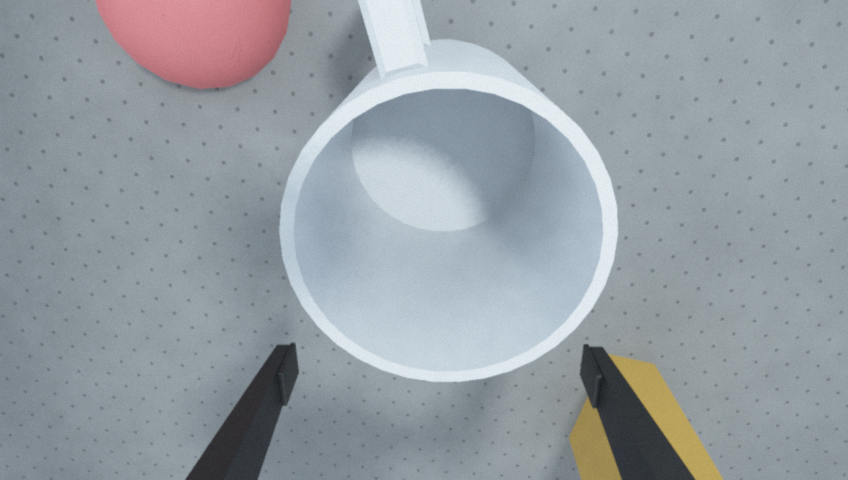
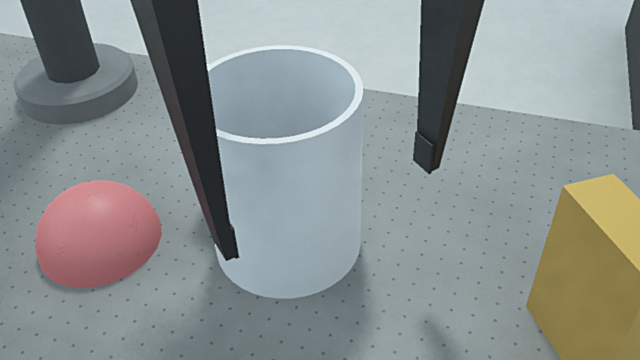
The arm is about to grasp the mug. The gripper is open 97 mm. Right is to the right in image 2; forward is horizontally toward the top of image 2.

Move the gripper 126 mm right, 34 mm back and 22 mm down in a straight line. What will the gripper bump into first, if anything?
The tall block
